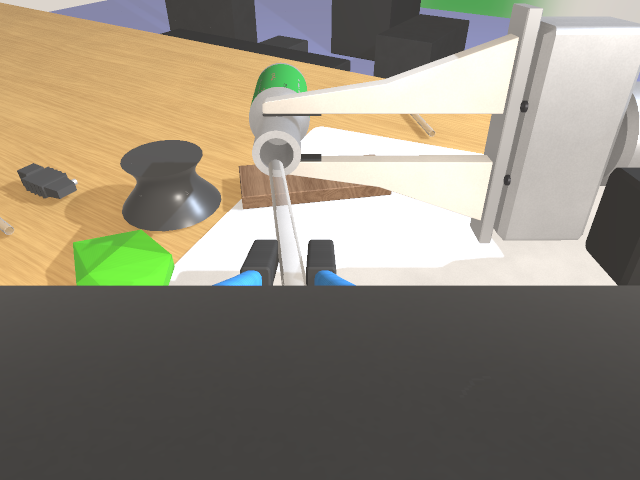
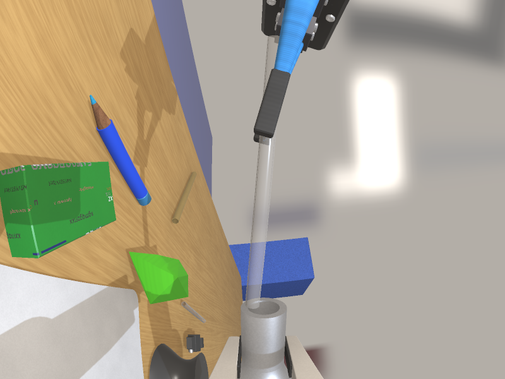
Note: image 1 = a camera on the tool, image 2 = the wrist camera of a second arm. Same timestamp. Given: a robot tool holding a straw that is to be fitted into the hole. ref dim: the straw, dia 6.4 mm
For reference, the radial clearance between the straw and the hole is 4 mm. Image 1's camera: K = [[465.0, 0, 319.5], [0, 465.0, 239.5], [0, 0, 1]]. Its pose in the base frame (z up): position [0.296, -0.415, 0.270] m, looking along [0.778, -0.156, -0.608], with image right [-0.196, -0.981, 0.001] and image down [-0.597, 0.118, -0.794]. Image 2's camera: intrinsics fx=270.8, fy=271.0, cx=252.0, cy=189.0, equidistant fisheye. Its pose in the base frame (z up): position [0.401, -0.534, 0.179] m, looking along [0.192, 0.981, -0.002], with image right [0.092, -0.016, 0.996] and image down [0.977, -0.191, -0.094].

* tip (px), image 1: (275, 166)
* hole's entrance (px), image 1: (276, 154)
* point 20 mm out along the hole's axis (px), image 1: (275, 173)
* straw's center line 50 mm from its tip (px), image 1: (283, 214)
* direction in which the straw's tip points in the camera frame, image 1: [-0.13, -0.45, 0.88]
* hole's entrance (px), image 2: (263, 307)
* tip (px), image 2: (252, 305)
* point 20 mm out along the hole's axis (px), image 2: (264, 266)
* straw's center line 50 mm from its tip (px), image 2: (262, 195)
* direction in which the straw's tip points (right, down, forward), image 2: [-0.08, 0.99, 0.13]
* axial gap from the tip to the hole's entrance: 1 mm
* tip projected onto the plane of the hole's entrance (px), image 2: (252, 306)
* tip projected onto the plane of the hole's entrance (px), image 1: (275, 165)

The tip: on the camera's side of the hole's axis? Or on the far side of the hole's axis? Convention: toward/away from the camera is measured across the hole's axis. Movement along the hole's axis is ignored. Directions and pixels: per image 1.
far side

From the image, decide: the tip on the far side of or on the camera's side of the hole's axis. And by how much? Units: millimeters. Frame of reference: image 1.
far side, 5 mm

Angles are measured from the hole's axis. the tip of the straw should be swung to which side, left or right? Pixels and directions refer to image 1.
right

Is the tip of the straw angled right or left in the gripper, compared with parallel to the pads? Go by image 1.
left

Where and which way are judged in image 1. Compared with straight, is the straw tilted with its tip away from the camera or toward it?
It's tilted with its tip away from the camera.

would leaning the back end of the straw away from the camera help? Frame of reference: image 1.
yes
